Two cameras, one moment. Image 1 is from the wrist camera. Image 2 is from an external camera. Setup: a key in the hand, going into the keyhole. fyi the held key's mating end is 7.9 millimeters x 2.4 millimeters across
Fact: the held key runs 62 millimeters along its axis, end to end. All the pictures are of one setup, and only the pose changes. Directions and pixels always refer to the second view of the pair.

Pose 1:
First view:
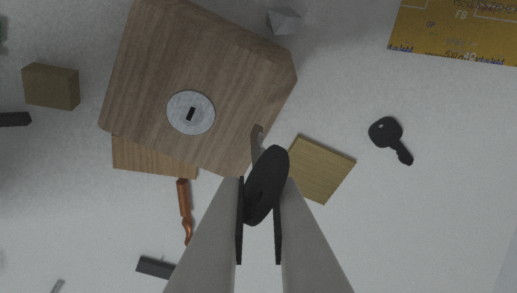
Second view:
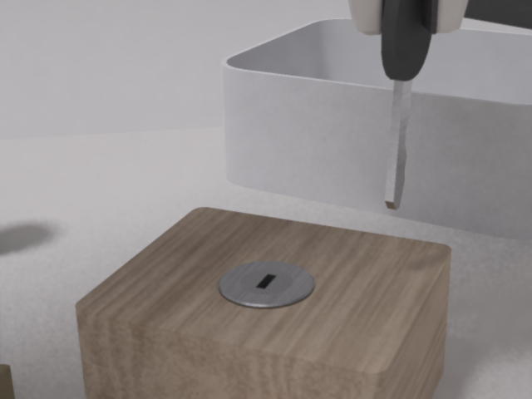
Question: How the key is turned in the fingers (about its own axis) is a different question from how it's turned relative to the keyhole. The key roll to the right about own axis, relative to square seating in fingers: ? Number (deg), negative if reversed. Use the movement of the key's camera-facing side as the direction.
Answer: -30.6

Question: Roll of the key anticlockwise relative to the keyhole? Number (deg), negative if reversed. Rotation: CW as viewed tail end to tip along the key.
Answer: -4.8

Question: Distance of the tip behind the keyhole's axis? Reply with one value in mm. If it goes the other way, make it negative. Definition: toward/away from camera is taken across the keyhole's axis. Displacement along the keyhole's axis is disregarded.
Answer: 6.3

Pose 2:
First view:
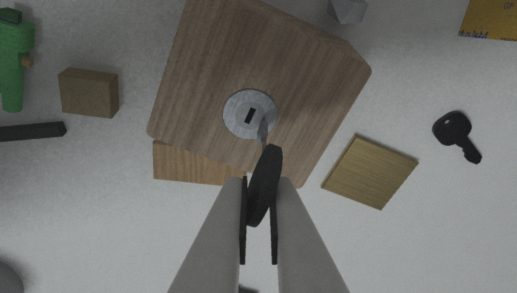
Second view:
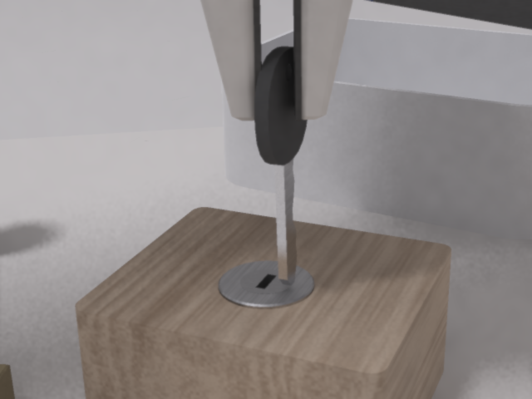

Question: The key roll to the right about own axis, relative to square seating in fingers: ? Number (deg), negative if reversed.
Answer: -21.8

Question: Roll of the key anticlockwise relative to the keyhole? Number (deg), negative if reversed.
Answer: 1.6

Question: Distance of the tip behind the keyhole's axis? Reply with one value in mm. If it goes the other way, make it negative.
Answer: -3.2

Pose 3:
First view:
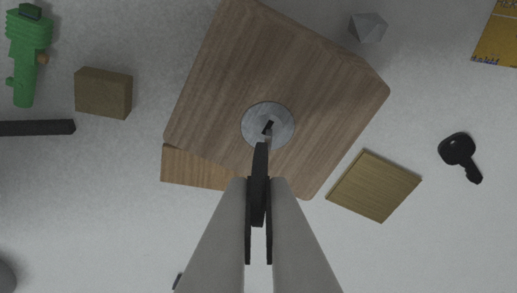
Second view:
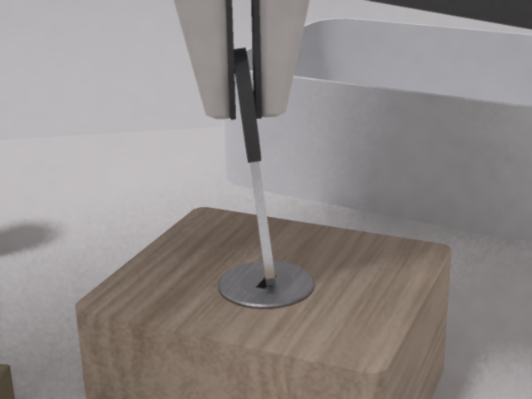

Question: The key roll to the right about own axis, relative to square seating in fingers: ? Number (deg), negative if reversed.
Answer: -0.3

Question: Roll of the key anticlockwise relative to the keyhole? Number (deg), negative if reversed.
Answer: 27.3

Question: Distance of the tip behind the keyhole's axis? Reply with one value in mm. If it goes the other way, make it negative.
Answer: -1.7

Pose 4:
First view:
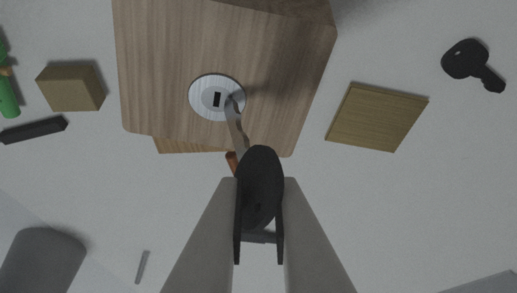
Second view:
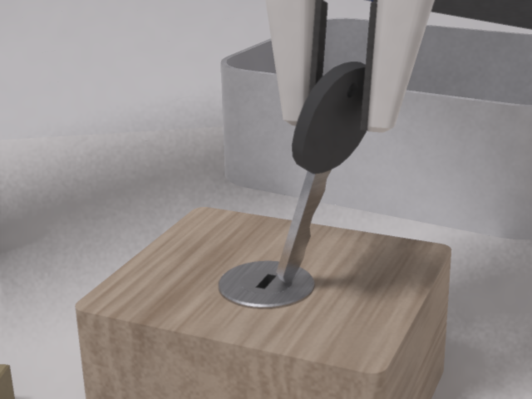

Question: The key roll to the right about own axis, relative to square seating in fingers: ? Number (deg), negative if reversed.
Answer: -28.6

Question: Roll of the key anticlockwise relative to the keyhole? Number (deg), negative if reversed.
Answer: -16.9

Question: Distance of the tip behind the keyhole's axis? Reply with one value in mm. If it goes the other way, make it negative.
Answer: -0.4
